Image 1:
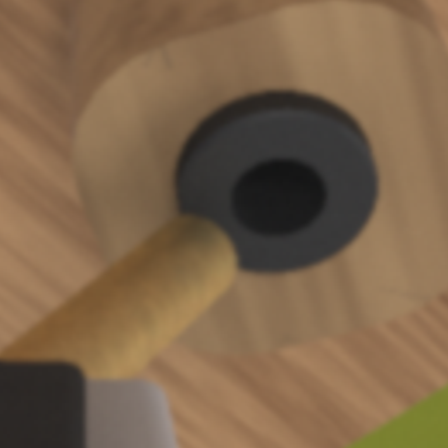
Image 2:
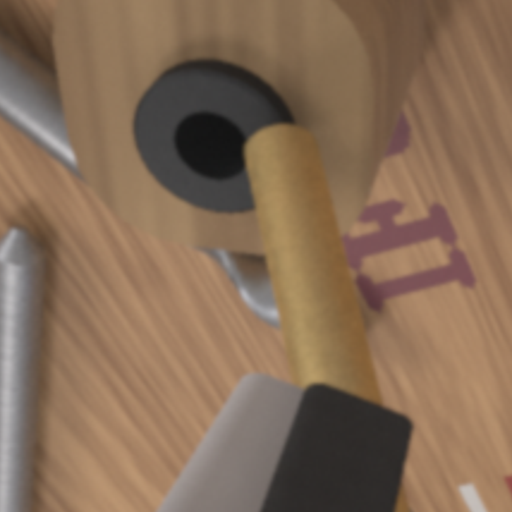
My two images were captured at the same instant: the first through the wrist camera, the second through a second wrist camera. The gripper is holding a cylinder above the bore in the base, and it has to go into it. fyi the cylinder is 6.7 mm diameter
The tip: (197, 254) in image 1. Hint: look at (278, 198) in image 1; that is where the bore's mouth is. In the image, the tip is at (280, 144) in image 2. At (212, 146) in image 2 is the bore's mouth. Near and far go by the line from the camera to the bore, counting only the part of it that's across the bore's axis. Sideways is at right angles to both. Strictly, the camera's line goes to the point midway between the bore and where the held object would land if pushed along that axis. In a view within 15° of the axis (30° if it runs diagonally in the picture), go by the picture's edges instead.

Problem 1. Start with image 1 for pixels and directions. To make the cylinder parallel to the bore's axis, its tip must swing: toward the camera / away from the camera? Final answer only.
Toward

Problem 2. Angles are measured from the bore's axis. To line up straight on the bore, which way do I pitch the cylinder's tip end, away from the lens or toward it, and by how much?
Toward the lens, 20°

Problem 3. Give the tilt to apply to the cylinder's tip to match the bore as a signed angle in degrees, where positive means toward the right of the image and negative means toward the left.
-25°

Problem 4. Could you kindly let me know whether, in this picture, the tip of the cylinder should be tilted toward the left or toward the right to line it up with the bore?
The tip should be tilted toward the left.

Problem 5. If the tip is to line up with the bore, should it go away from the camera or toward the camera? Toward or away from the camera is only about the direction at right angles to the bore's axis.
Toward
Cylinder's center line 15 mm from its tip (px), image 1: (108, 330)
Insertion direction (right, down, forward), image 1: [0.01, -0.58, 0.81]
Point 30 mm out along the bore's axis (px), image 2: (84, 328)
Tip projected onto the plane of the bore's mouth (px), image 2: (284, 137)
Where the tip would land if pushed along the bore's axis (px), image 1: (196, 242)

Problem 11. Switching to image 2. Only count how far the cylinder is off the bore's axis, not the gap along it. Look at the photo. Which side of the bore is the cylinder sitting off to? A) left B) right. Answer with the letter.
B
